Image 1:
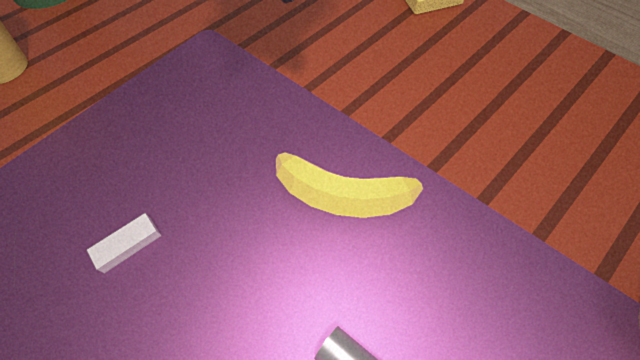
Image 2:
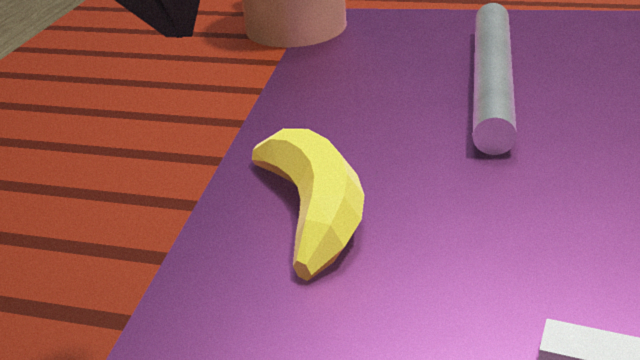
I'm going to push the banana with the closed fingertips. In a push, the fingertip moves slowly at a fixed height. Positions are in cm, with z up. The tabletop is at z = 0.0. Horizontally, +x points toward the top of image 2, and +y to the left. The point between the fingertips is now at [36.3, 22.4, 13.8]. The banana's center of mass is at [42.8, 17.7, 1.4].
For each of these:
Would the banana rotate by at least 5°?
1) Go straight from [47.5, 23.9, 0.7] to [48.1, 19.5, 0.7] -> Yes.
